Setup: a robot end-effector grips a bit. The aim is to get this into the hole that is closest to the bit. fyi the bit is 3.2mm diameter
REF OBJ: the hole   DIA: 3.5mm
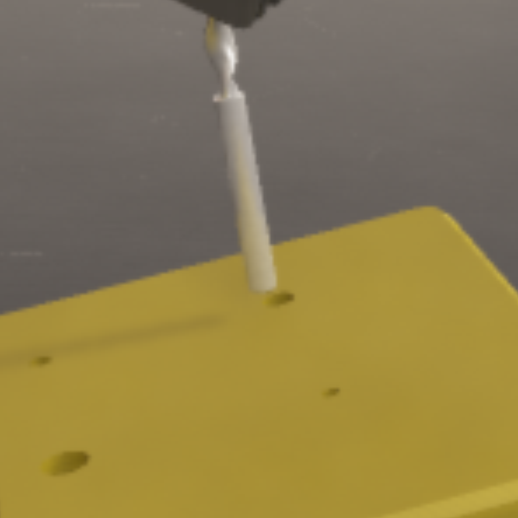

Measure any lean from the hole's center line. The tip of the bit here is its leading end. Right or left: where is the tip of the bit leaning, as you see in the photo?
left
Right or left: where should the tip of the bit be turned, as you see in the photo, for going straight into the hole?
right
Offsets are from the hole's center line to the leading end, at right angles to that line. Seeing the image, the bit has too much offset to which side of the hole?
The left
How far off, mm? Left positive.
1.4 mm
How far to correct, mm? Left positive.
-1.4 mm
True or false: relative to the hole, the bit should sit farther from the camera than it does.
True
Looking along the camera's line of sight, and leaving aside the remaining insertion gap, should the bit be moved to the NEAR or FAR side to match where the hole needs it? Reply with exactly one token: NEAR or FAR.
FAR
